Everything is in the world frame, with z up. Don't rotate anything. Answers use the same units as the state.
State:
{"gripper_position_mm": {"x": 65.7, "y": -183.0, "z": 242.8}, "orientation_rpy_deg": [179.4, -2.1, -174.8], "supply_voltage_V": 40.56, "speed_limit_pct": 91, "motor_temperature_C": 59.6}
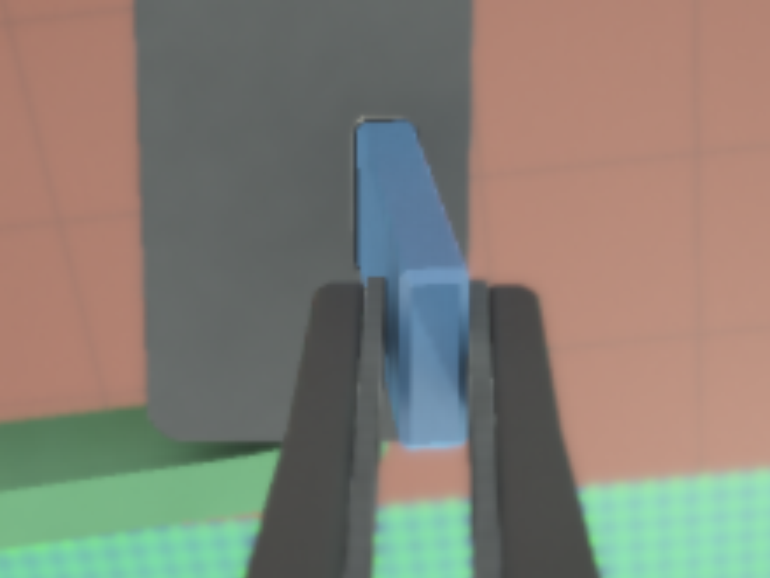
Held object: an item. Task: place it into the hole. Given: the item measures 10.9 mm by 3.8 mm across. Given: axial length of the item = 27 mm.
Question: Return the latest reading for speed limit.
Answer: 91%
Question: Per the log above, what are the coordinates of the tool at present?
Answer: {"x": 65.7, "y": -183.0, "z": 242.8}
